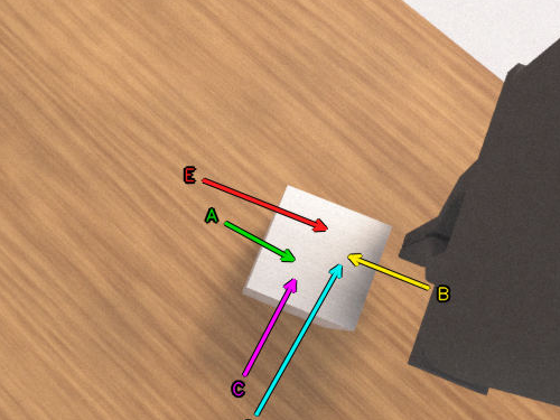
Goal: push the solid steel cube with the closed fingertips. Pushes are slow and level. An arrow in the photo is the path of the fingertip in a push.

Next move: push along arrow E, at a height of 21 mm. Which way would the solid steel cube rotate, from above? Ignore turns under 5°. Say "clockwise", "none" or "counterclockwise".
clockwise
